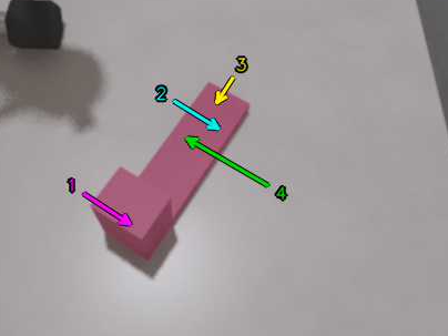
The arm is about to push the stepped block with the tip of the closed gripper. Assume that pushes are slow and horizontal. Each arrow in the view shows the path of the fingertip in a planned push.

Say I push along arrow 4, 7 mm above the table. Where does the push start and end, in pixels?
From (267, 185) to (187, 138)

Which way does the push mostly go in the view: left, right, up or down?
left

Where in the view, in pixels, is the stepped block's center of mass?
(161, 184)

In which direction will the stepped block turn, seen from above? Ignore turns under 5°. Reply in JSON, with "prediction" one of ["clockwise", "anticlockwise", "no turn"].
{"prediction": "anticlockwise"}
